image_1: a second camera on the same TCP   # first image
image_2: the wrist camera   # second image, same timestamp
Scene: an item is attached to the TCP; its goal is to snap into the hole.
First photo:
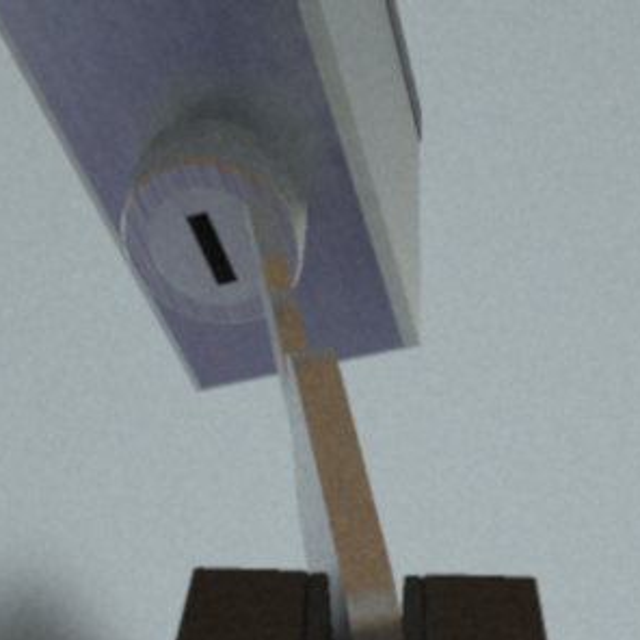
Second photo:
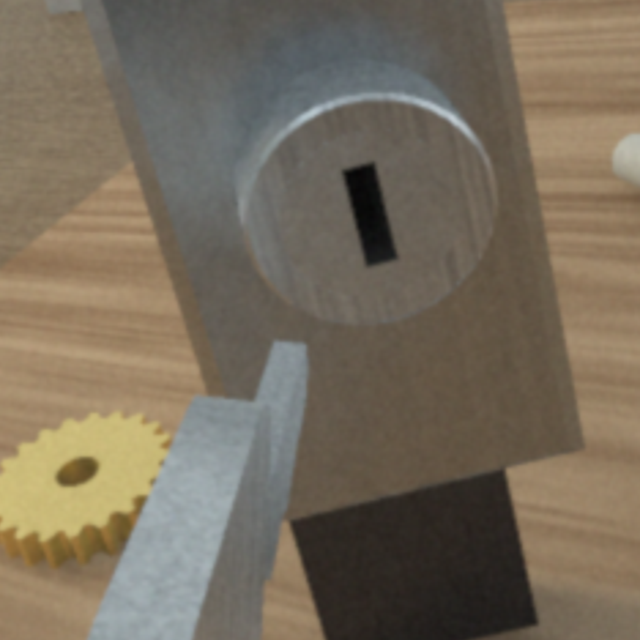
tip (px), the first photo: (257,210)
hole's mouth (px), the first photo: (212,249)
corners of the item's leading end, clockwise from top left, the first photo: (245,199), (268,197), (270,219), (247,222)
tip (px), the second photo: (291,380)
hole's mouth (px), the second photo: (370,215)
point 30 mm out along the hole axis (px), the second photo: (466,433)
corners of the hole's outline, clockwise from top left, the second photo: (341,170), (374,160), (398,259), (365,267)
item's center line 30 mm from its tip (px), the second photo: (231,607)
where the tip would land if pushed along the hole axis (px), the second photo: (279,325)
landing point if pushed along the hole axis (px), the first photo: (265,165)
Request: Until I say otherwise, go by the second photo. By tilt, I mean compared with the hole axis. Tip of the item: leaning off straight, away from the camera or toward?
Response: Away
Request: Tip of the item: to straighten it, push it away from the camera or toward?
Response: Toward
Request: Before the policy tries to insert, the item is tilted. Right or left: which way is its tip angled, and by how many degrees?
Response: Right, 10 degrees
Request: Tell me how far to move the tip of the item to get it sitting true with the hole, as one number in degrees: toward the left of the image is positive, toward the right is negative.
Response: 10°
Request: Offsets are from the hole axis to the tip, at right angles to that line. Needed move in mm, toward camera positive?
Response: 7.2 mm
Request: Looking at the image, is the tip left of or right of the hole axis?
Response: left
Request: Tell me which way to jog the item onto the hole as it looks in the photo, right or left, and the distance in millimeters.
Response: Right, 9.7 millimeters
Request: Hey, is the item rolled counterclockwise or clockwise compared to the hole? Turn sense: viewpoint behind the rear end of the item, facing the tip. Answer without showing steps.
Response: clockwise
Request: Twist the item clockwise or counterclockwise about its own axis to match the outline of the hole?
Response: counterclockwise
